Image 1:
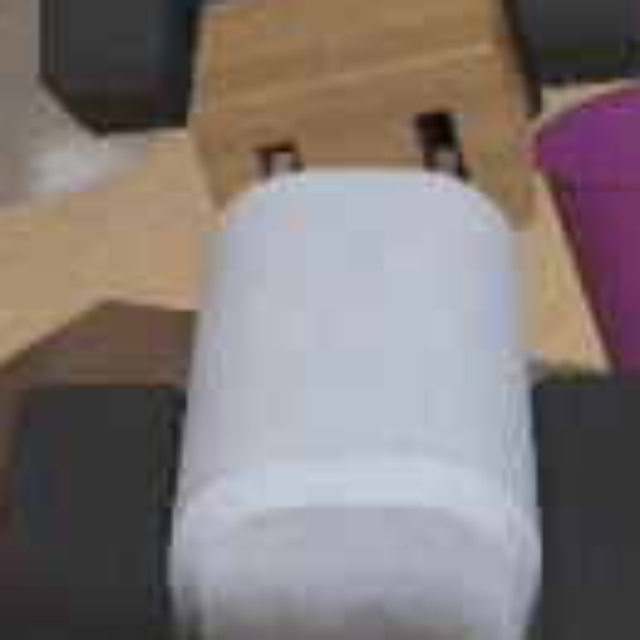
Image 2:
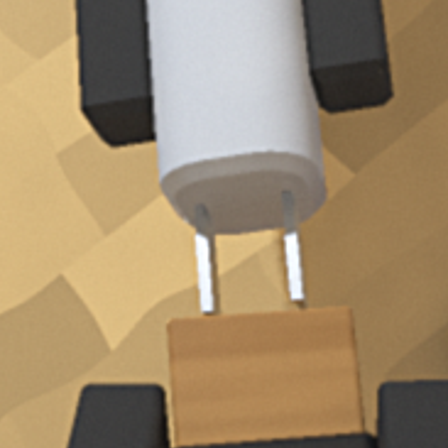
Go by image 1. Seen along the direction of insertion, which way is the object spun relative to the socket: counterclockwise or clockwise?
It's spun clockwise.
